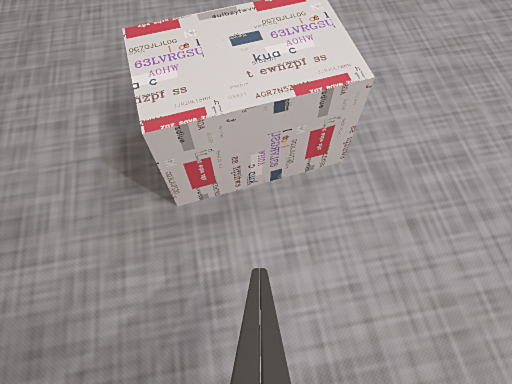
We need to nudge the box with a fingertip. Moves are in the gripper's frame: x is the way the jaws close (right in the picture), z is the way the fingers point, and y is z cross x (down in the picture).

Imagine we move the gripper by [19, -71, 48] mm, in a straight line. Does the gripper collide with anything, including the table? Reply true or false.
false

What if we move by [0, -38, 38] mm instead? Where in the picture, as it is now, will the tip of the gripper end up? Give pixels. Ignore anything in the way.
[258, 135]

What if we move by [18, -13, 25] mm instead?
[304, 205]

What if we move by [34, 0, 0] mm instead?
[356, 273]

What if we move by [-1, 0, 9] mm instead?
[257, 258]

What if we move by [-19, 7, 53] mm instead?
[220, 214]

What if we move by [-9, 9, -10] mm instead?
[233, 315]
